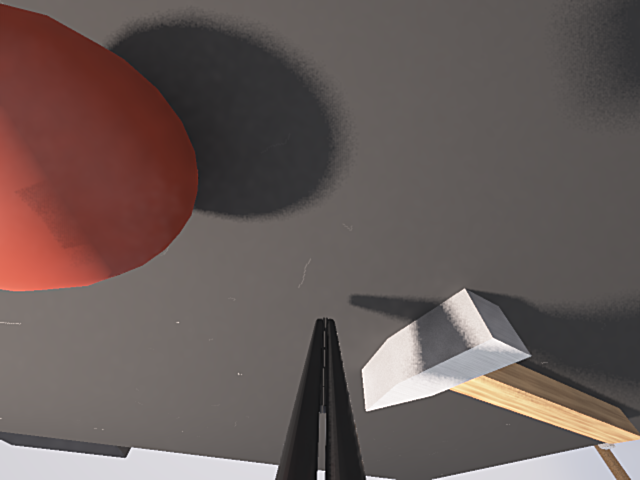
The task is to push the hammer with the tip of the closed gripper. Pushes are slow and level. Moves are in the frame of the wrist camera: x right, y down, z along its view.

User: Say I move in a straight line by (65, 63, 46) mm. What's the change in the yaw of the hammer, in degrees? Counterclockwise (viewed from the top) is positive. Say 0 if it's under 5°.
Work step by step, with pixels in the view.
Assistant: The push goes from (325, 322) to (417, 390).
In the view, it goes mostly right.
The center of mass is at (446, 361). Projected to the push's height, it's at (449, 368).
The push's line passes below the center of mass.
Pushing right, below the center of mass, turns it counterclockwise.
Answer: 34
